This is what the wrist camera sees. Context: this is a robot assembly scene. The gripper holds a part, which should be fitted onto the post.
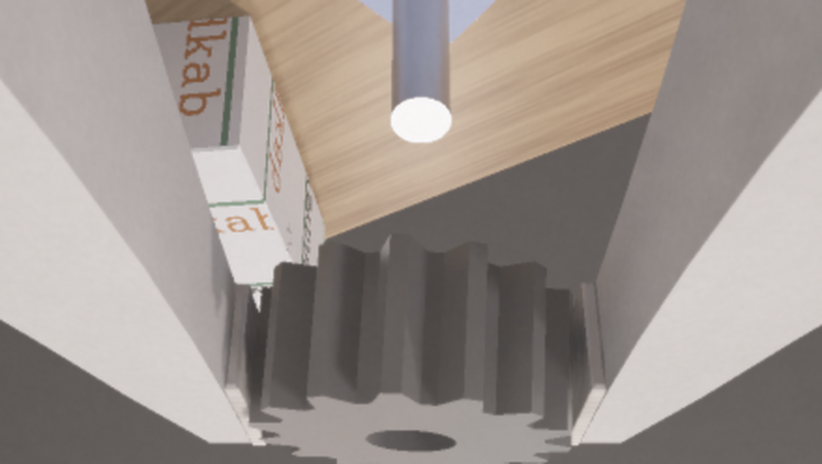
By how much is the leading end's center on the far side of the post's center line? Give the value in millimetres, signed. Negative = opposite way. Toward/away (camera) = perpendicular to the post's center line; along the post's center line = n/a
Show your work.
Leading end at (417, 312), post at (421, 121)
Gap along the axis ≈ 36.6 mm
Pushed straight on, it lands at (417, 74)
Its miss has a component of 46.4 px toward the camera
Scale that way ≈ 5.38 px/mm
Offset = 46.4 / 5.38 = 8.6 mm
So: -8.6

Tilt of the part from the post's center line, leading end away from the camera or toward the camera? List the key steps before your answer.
If it were straight, the part would be seen about 61° from end-on
It's seen about 67° from end-on
Its back end leans 67 - 61 = 6° away from the camera, so its leading end points toward the camera
So: Toward

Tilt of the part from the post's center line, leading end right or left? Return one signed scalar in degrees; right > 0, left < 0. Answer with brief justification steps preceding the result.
Leading end at (417, 312)
10 mm back along its center line: (413, 390)
If it were straight, that would be at (417, 387)
The difference has a component of 4.2 px left
At about 8.34 px/mm, that's 4.2 / 8.34 = 0.5 mm
Its back end leans asin(0.5 / 10) = 3° that way, so its leading end points right
So: 3

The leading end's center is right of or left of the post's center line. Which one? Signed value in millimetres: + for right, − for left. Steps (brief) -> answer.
Leading end at (417, 312), post at (421, 121)
Gap along the axis ≈ 36.6 mm
Pushed straight on, it lands at (417, 74)
Its miss has a component of 3.5 px left
Scale that way ≈ 6.99 px/mm
Offset = 3.5 / 6.99 = 0.5 mm
So: -0.5

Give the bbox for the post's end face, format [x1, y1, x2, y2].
[391, 98, 450, 142]

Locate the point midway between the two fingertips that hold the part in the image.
(415, 398)

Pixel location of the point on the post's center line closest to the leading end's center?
(421, 344)

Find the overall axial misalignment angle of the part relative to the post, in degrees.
6°
